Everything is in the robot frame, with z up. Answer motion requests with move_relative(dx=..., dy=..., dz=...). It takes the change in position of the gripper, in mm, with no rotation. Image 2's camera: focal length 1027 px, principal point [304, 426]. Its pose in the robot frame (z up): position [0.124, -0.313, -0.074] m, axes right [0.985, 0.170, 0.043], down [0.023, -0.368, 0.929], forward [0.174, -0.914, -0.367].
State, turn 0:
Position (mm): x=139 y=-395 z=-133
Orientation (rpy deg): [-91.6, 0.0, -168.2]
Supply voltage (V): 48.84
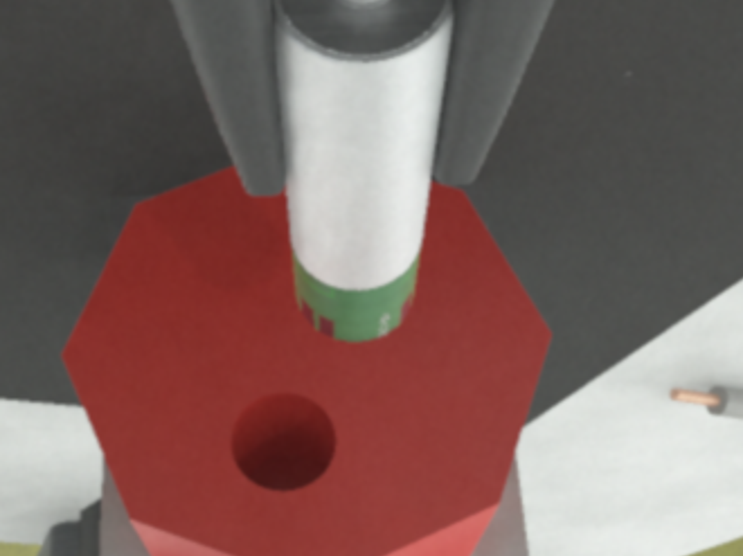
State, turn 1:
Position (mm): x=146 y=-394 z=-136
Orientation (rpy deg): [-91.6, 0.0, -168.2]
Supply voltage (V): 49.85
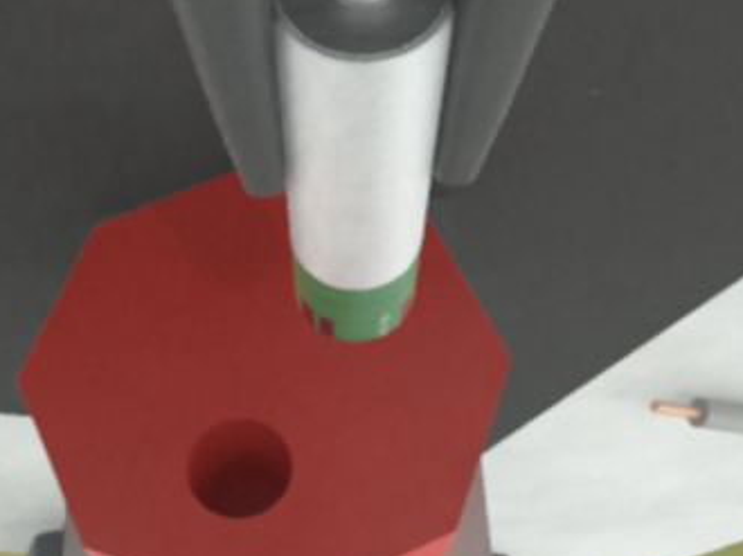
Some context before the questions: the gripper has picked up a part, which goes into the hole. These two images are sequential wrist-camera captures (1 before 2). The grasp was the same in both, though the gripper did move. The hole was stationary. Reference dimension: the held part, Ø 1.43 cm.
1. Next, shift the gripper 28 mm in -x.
move_relative(dx=-28, dy=0, dz=0)
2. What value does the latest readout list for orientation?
[-91.6, 0.0, -168.2]
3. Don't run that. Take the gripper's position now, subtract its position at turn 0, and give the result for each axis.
x=7 y=1 z=-3
